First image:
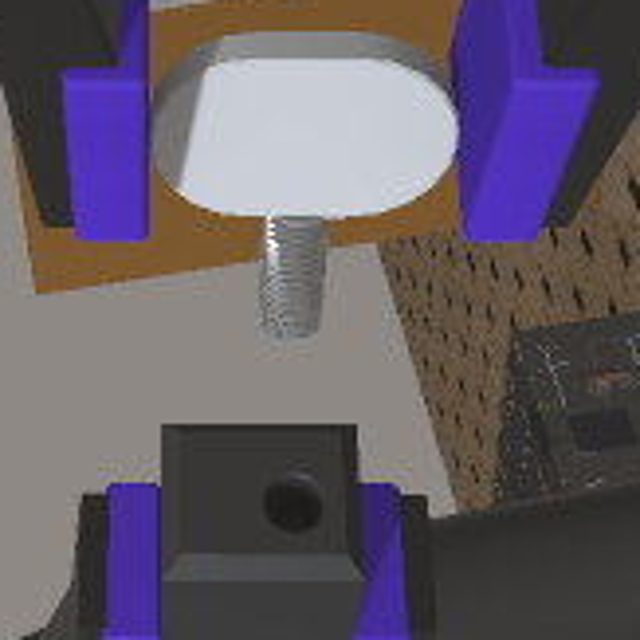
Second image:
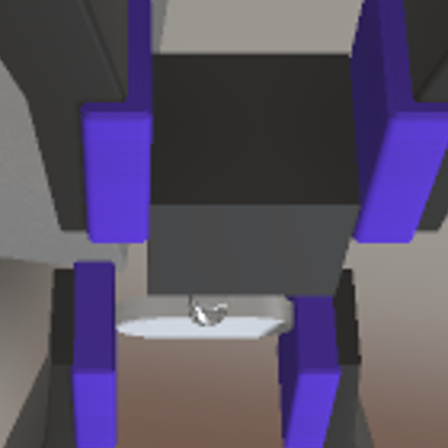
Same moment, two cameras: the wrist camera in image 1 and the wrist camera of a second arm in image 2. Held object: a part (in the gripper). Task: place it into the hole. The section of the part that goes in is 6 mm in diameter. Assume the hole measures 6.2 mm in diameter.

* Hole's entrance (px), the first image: (294, 502)
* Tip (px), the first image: (289, 320)
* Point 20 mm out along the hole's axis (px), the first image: (306, 416)
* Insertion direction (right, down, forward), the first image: [0.02, 0.55, 0.83]
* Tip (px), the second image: (212, 286)
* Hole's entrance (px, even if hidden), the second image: (208, 240)
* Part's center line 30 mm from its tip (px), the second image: (202, 322)
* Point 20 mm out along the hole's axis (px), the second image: (201, 307)
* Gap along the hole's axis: 27.7 mm
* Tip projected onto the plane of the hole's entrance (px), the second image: (223, 192)
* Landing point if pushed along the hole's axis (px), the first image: (274, 448)
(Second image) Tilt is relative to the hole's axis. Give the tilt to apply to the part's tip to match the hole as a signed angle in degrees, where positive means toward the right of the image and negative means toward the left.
-2°
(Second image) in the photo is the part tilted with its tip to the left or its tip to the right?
right
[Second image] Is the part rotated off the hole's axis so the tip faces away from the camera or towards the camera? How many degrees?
Towards, 13°
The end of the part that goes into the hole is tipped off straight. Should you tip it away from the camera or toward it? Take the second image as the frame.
away
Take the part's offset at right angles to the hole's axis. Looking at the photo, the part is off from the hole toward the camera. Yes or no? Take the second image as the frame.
No
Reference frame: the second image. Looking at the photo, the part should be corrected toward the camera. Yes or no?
Yes
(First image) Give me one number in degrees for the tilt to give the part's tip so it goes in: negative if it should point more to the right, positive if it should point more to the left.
+2°
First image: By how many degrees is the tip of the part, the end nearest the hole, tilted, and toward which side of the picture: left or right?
2° to the right
